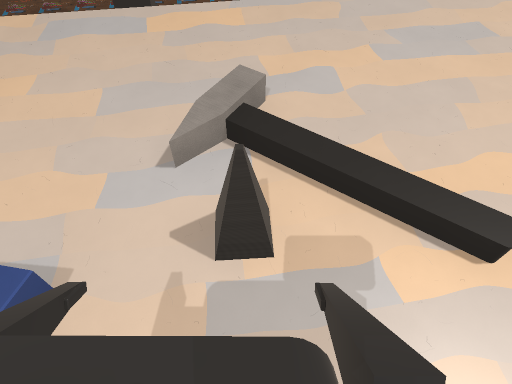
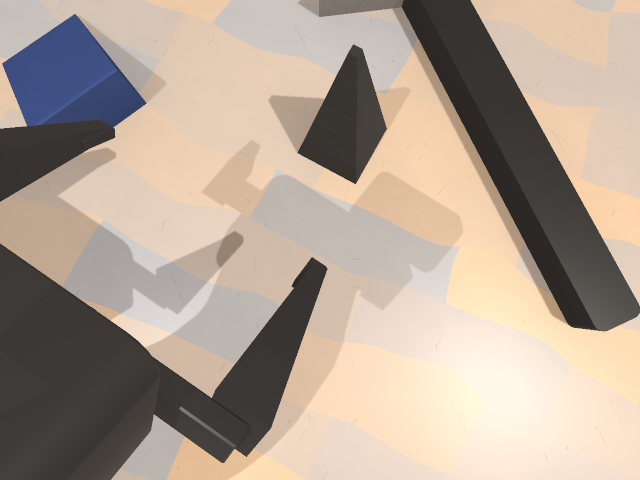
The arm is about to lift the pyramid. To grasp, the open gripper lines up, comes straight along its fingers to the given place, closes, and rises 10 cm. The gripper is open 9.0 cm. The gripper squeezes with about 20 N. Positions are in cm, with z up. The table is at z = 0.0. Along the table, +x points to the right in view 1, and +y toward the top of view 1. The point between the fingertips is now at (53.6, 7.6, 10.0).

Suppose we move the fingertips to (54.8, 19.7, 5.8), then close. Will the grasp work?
Yes.

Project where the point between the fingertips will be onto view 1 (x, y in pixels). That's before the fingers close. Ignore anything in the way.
(242, 145)
